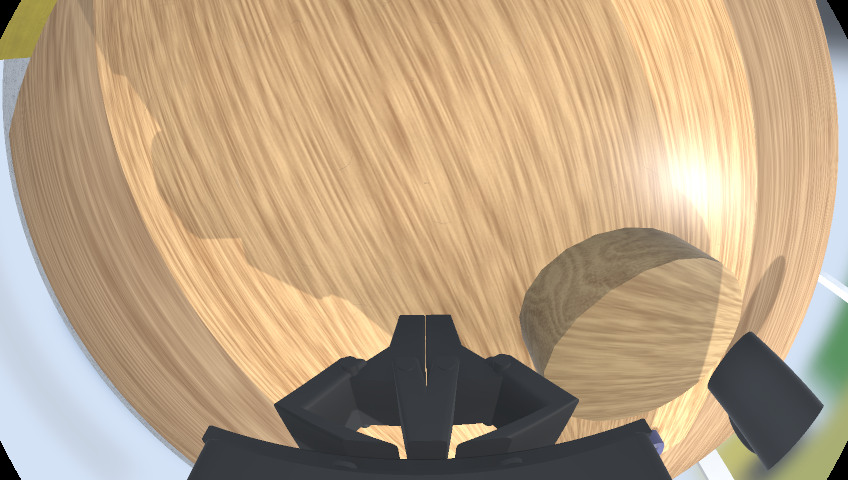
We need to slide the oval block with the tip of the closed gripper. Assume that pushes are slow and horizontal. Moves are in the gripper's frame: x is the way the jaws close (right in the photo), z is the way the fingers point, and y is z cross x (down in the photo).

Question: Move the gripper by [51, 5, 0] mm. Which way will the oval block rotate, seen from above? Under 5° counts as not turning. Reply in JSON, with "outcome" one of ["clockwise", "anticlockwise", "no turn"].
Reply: {"outcome": "no turn"}
